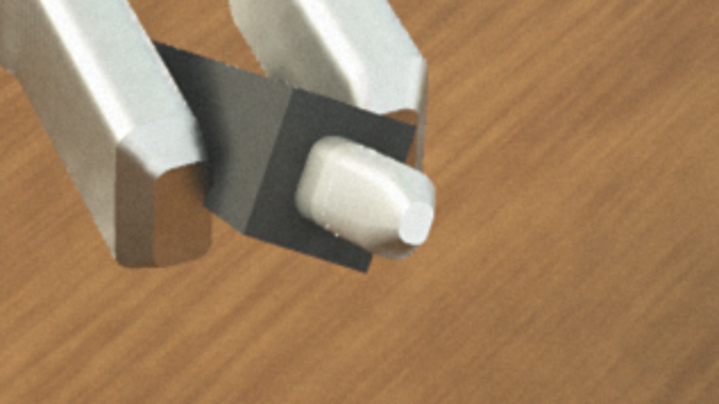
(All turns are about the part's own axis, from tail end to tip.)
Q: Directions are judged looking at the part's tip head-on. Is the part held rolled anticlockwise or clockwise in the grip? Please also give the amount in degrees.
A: clockwise, 31°
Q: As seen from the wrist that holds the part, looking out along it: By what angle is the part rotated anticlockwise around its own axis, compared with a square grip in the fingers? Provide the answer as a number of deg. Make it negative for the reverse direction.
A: 31
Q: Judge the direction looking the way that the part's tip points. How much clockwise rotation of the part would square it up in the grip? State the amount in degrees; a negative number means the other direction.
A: 31
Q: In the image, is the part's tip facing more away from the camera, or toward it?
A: toward
